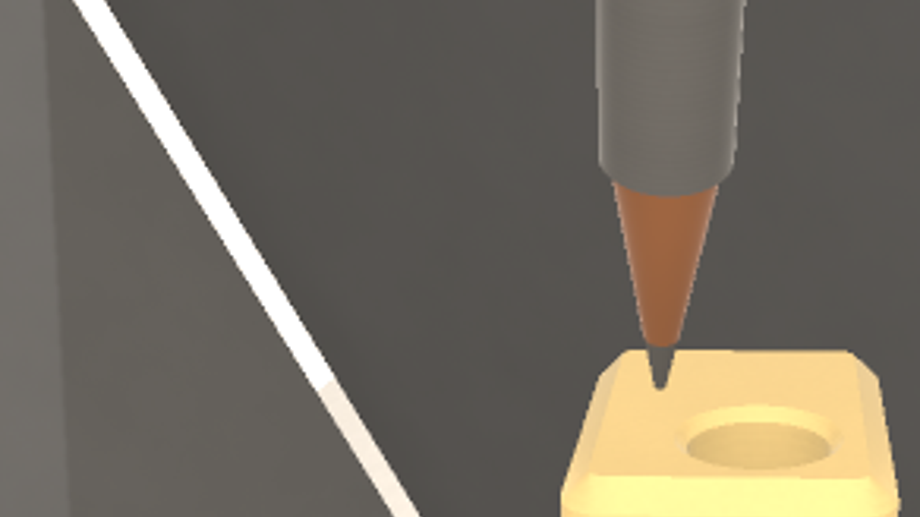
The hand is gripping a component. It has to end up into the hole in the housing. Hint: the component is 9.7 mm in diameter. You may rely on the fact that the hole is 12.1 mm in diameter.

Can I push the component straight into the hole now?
Not yet. Tilt the component's rear end 3 degrees left and 23 degrees to the far side, pivoting on its leading end. Move the component 8.2 mm right. Then slide it straight in.
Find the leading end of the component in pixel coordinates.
(660, 386)
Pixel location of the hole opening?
(758, 435)
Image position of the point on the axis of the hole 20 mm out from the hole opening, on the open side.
(760, 200)
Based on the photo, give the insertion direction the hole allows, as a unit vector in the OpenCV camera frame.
[0.01, 0.92, 0.38]
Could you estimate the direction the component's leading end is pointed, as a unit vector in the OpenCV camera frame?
[-0.04, 0.70, 0.71]
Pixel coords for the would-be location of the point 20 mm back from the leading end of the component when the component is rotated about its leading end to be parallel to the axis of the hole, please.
(655, 142)
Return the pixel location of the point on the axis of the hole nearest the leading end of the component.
(759, 382)
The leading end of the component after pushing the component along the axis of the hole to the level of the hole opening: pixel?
(661, 440)
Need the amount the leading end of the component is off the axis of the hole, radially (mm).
8.2
